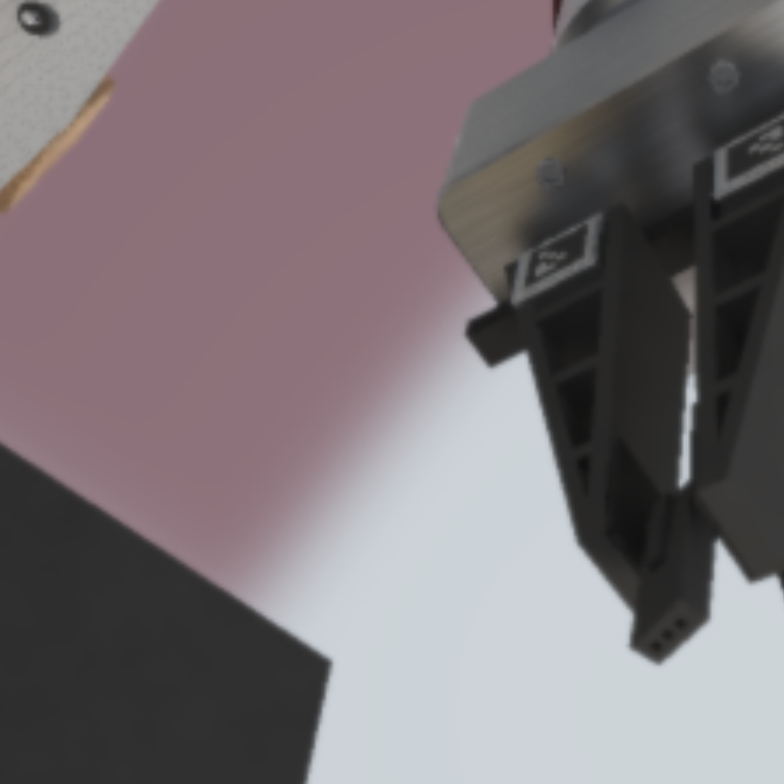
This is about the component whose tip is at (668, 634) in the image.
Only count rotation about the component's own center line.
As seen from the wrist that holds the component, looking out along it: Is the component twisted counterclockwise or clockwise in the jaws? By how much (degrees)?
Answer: 23° clockwise
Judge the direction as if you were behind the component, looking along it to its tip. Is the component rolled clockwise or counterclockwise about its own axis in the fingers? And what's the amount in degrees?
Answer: 23° clockwise
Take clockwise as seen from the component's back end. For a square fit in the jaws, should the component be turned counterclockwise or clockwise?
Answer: Counterclockwise
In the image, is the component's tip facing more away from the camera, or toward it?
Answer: Toward
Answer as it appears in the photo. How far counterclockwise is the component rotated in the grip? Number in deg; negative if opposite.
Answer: 23
